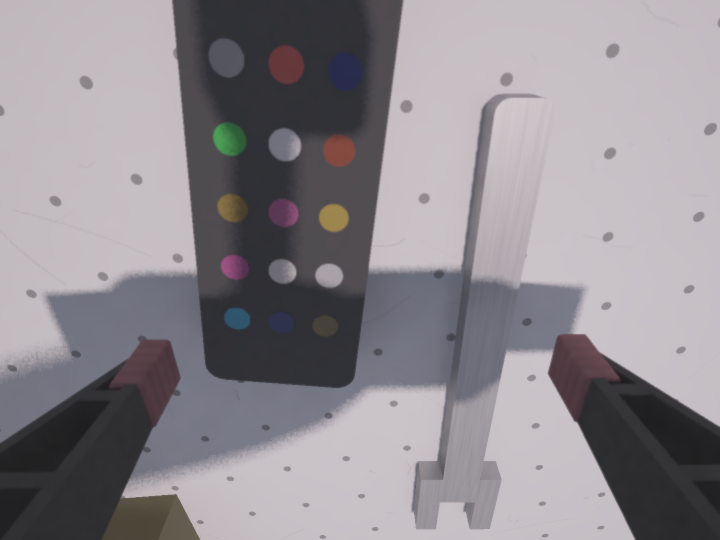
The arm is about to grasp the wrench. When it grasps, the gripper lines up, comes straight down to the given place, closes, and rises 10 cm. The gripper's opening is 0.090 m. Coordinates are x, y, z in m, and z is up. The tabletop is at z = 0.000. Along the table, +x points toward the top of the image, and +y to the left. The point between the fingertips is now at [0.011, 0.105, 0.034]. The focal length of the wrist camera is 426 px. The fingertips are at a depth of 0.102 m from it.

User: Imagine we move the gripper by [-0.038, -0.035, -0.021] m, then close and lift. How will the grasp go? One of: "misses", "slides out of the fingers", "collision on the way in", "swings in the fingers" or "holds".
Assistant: misses

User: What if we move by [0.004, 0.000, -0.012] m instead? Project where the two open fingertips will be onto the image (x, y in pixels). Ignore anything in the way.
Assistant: [191, 316] and [535, 312]

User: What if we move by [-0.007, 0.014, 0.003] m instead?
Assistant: [118, 389] and [489, 385]
